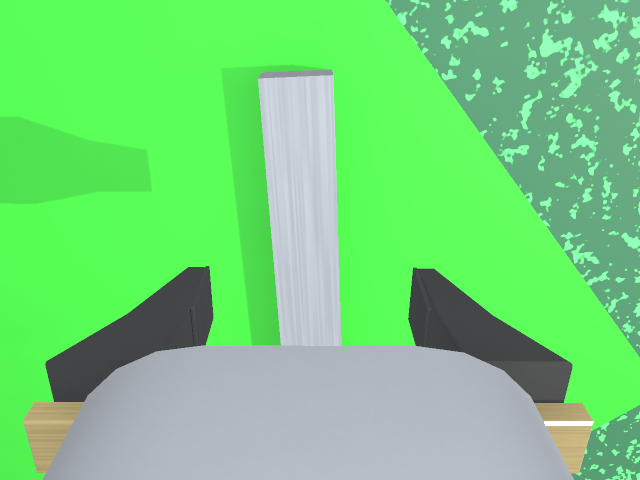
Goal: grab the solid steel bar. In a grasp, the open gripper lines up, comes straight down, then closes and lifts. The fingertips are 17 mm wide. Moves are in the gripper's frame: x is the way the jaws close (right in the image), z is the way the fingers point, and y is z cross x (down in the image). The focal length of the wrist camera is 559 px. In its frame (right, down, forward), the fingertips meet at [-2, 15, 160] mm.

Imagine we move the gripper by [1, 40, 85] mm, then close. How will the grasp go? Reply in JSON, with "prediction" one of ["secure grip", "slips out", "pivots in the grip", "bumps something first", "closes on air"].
{"prediction": "secure grip"}

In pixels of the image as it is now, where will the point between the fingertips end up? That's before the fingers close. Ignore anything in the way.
[312, 274]

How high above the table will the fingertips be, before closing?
8 mm
